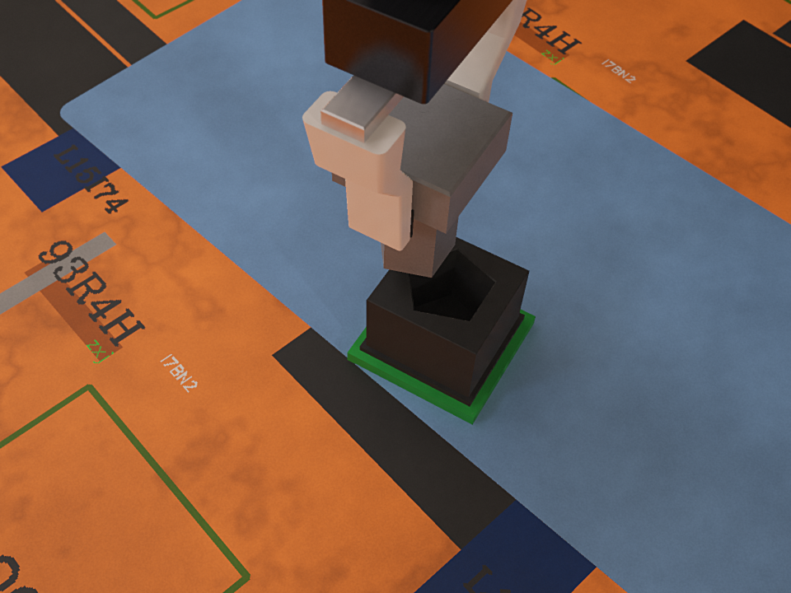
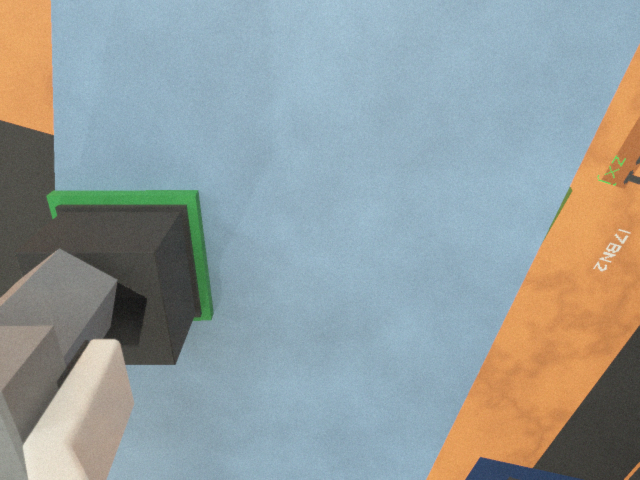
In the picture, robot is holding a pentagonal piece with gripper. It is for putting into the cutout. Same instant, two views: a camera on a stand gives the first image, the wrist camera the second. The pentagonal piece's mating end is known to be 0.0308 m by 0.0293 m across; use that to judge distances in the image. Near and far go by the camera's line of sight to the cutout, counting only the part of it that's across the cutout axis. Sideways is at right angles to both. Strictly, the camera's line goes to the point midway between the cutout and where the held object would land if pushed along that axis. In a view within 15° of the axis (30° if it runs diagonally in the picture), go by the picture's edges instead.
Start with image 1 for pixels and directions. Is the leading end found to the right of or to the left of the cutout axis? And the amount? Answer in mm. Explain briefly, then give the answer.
Leading end at (414, 247), cutout at (449, 284)
Gap along the axis ≈ 13.1 mm
Pushed straight in, it lands at (413, 267)
Its miss has a component of 37.6 px to the left
Scale that way ≈ 2.48 px/mm
Offset = 37.6 / 2.48 = 15.2 mm
Answer: Left, 15.2 mm

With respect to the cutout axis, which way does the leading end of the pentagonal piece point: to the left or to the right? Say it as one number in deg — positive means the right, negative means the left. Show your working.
Leading end at (414, 247)
50 mm back along its center line: (421, 158)
If it were straight, that would be at (420, 158)
The difference has a component of 0.4 px to the right
At about 2.84 px/mm, that's 0.4 / 2.84 = 0.1 mm
Its rear end leans asin(0.1 / 50) = 0° that way
Answer: 0

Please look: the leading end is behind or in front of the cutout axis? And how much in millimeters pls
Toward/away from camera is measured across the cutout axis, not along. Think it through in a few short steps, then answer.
Image 1: leading end at (414, 247), cutout at (449, 284)
Image 2: leading end at (71, 293), cutout at (99, 312)
Let g be the gap along the axis, d the offset away from image 1's camera, and s the offset to the right in image 1
s ≈ -15.2 mm
In image 1 it looks 13.0 mm out along the axis: 0.59 g + 0.8 d + 0.03 s = 13.0
In image 2 it looks -1.1 mm out along the axis: 0.67 g - 0.66 d + 0.34 s = -1.1
Solving: g = 13.1 mm, d = 7.1 mm
Answer: Behind, 7.1 mm

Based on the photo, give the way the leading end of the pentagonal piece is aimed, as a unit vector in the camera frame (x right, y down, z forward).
[-0.03, 0.58, 0.81]

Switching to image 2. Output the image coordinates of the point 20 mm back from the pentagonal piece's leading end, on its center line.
(39, 333)

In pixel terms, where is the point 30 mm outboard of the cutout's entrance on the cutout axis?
(59, 371)

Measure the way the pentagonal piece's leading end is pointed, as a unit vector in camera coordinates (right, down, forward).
[0.00, -0.46, 0.89]

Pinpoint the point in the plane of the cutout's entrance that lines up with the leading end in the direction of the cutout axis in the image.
(89, 272)

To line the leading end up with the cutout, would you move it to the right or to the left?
Right

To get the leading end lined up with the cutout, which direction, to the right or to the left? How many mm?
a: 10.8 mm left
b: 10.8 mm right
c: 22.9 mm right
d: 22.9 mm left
b
